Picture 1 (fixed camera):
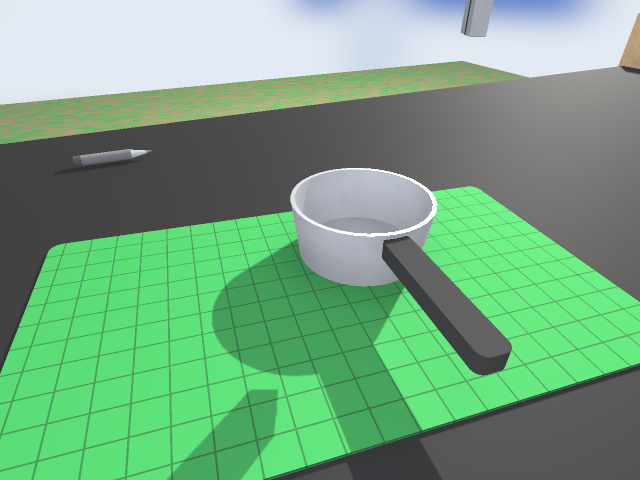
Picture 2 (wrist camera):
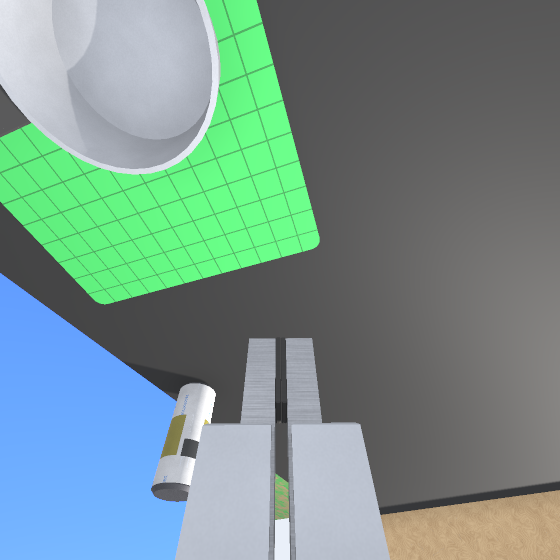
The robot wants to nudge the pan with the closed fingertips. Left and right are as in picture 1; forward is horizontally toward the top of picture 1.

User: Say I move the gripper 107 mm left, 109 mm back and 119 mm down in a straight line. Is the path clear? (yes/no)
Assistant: yes
